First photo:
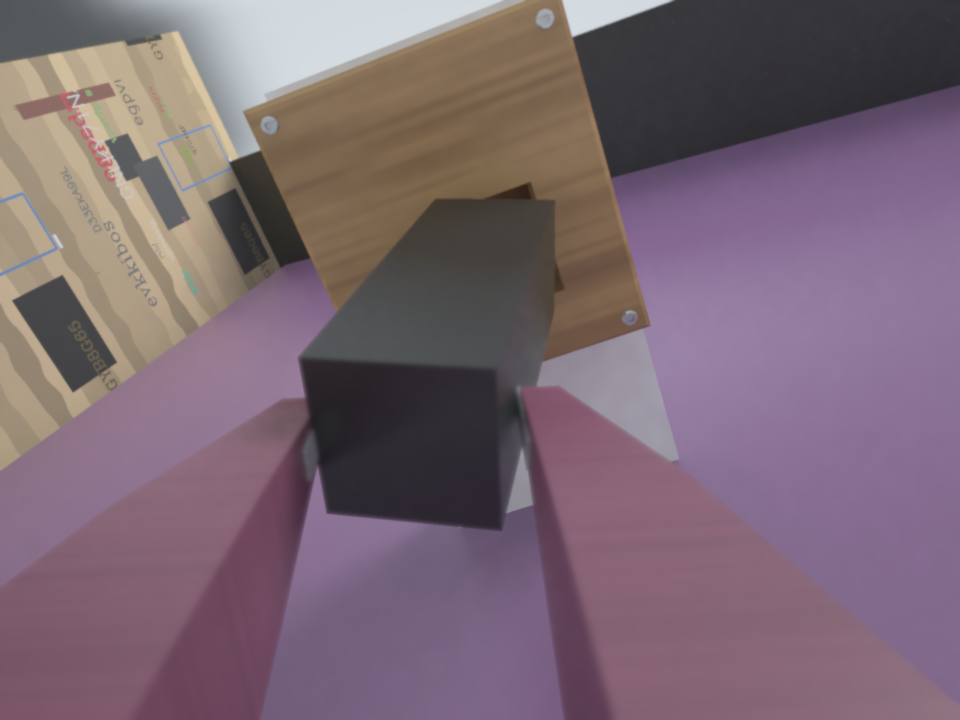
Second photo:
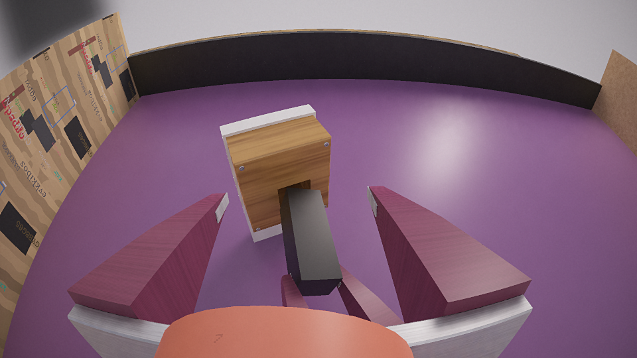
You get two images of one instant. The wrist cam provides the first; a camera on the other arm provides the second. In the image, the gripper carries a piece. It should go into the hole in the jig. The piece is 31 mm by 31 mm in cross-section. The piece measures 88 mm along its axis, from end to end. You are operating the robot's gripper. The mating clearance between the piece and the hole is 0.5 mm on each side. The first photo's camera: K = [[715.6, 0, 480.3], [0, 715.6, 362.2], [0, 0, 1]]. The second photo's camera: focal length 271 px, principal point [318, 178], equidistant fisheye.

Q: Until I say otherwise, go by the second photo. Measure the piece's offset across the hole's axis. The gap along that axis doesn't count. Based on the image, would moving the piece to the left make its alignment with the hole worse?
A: No
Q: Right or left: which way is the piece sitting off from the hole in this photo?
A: right
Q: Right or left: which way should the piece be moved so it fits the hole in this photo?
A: left
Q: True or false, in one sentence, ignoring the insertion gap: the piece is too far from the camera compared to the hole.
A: False, it is not too far from the camera.
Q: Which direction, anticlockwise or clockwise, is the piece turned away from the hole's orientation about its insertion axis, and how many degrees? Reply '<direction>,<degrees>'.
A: clockwise,17
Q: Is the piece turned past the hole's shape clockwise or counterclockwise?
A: clockwise
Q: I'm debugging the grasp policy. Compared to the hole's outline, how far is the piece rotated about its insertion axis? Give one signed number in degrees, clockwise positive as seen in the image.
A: 17°
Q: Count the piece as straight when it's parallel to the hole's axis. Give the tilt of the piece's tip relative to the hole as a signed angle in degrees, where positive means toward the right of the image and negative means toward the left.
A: +13°
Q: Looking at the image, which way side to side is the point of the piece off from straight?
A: Right
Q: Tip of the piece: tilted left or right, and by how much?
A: Right by 13°
